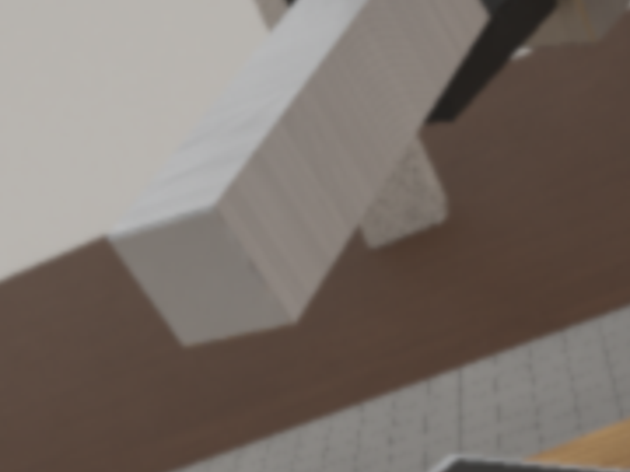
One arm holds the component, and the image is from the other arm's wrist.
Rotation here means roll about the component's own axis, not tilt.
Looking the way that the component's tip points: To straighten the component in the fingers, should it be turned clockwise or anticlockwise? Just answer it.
anticlockwise

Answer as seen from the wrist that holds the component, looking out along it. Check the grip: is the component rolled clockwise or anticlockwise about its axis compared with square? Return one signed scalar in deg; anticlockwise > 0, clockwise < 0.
-8

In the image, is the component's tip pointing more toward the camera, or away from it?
toward
